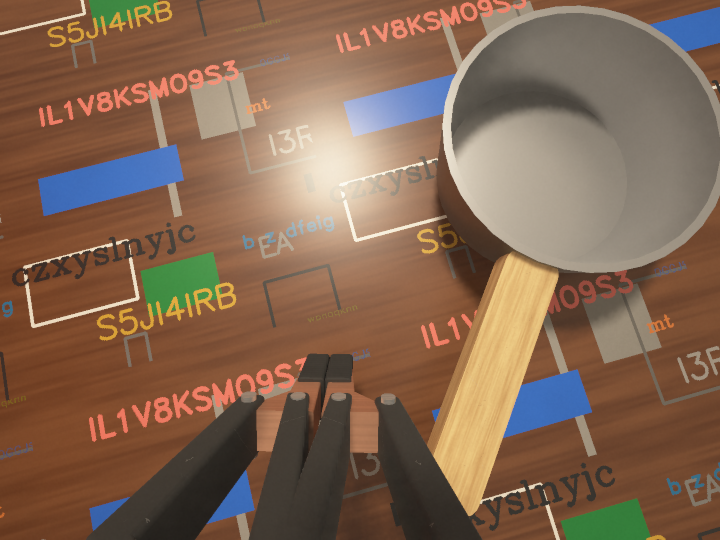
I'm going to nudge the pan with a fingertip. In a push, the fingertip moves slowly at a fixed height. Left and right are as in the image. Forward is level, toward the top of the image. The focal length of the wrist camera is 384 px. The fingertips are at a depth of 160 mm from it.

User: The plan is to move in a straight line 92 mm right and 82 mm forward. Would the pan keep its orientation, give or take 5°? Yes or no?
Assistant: Yes
